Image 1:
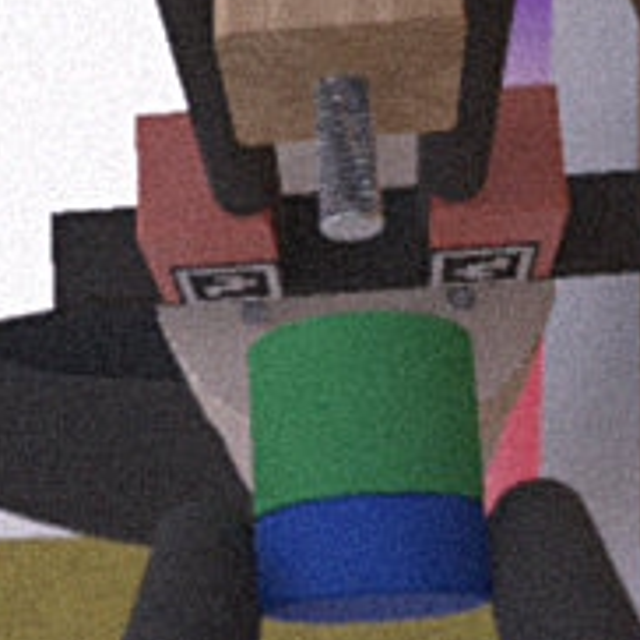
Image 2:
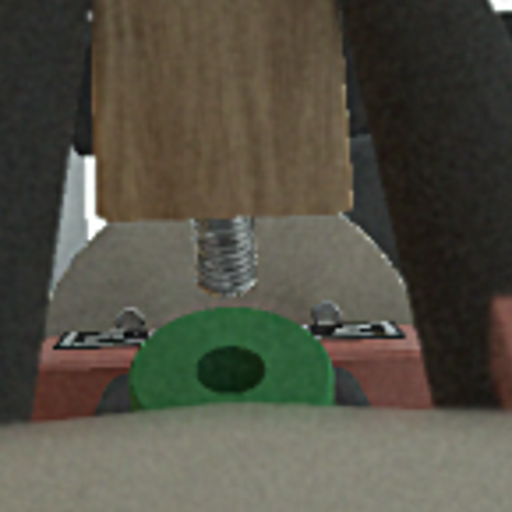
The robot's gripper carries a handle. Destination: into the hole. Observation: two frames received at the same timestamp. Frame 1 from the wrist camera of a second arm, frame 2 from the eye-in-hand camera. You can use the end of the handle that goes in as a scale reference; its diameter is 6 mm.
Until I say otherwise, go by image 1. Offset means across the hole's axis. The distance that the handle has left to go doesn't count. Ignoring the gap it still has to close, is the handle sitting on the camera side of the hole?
No
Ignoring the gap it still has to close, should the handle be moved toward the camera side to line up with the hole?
Yes
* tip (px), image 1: (352,228)
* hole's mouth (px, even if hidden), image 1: (359,345)
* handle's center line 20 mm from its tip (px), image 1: (339,34)
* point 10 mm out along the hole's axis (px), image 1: (352,241)
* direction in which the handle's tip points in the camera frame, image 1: [0.06, 0.97, -0.22]
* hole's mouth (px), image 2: (230,369)
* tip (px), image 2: (226,279)
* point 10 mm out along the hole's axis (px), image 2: (227,285)
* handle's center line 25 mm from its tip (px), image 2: (216,48)
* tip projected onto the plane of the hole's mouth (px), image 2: (230,381)
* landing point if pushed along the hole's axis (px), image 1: (360,350)
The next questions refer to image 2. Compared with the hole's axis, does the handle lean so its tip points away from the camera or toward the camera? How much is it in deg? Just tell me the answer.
away, 0.3°
